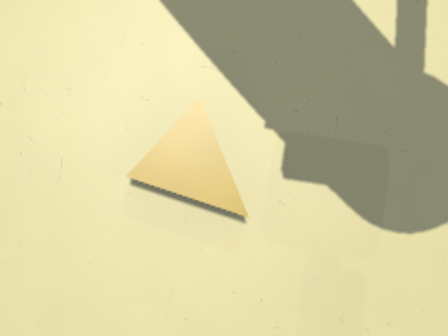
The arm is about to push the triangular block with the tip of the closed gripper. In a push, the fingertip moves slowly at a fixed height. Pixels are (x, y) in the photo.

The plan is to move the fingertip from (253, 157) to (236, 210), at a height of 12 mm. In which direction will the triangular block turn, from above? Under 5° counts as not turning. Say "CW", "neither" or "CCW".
CW
